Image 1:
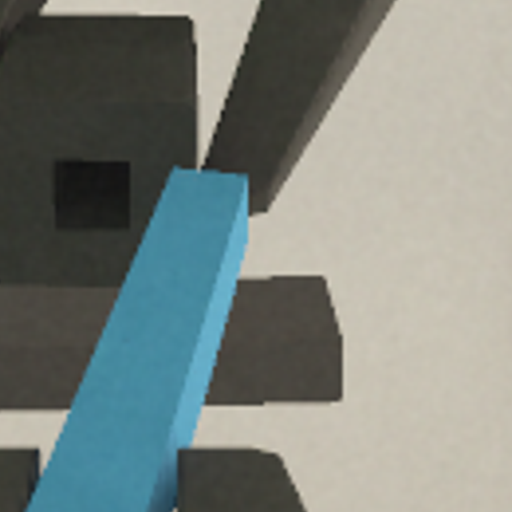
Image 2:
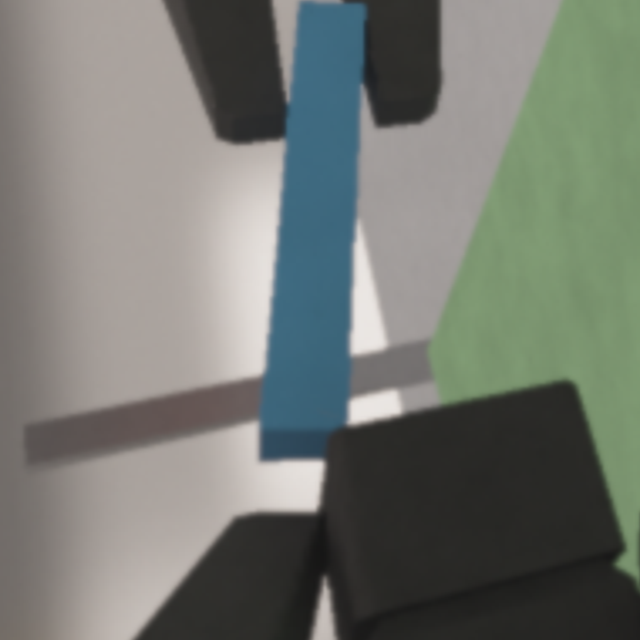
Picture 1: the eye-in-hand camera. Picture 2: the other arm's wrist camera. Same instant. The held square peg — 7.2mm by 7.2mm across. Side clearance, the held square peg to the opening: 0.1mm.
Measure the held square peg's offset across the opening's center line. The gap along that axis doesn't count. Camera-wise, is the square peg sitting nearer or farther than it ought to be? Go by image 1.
nearer

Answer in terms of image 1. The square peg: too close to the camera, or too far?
Too close

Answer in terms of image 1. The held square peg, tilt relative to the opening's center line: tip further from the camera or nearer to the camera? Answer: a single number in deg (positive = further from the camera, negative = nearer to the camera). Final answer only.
-1

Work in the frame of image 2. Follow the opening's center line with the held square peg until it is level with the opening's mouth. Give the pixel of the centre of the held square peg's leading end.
[306, 475]

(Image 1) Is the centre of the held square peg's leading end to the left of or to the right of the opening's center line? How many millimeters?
right, 11.4 mm

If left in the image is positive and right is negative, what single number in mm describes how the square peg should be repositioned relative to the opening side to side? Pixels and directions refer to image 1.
+11.4 mm

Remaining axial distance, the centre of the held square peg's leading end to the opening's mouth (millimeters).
2.3 mm

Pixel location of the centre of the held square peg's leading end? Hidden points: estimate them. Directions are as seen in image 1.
[210, 205]

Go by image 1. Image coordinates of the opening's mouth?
[92, 195]

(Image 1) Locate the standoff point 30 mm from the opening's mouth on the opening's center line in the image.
[65, 398]

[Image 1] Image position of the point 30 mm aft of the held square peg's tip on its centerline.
[137, 415]

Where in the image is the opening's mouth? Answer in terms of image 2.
[441, 446]

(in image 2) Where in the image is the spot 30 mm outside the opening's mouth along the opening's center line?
[377, 153]

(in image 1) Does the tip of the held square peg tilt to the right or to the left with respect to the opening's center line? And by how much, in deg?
right, 12 deg

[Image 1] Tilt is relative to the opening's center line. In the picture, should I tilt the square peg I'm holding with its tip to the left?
Yes

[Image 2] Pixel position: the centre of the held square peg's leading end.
[302, 446]

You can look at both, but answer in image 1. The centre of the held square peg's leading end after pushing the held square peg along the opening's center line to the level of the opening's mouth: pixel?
[209, 193]

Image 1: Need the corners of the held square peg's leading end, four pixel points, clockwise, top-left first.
[173, 167], [248, 175], [247, 243], [173, 235]

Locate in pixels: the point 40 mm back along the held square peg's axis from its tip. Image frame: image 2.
[327, 69]
